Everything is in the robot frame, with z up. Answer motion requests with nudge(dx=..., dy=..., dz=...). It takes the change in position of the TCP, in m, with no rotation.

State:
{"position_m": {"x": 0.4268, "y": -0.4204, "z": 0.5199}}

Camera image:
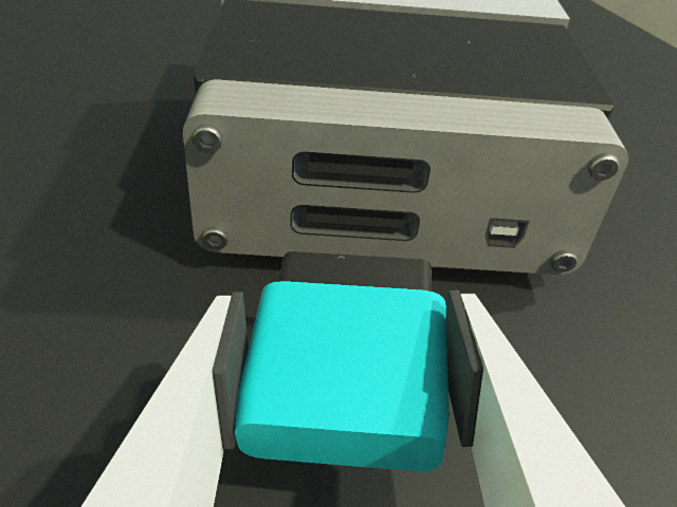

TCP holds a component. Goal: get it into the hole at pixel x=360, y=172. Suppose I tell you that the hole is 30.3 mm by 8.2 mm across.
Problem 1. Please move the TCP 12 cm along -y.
nudge(dx=0.0000, dy=-0.1200, dz=0.0000)
